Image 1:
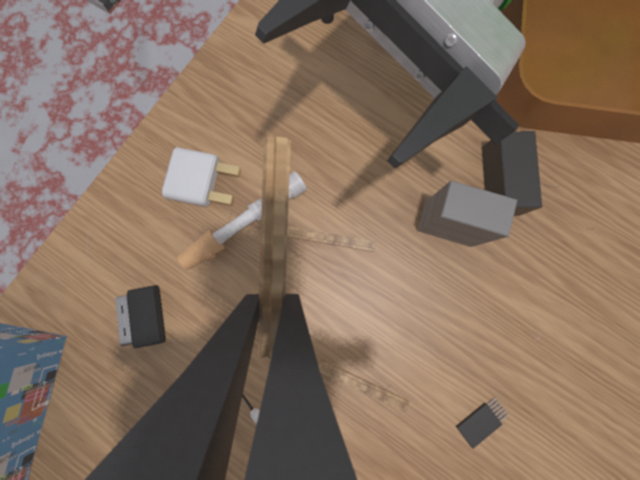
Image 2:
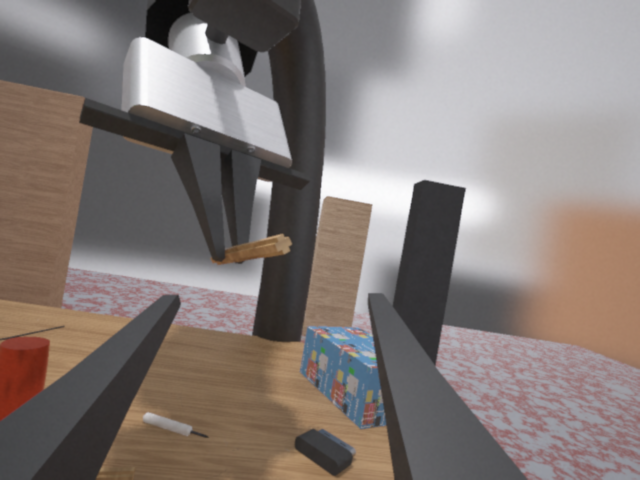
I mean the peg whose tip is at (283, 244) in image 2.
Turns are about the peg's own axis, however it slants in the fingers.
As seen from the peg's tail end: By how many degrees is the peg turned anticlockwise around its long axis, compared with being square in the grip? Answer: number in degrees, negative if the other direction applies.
-31
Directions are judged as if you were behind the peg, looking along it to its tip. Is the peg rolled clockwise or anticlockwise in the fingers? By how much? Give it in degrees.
31° clockwise
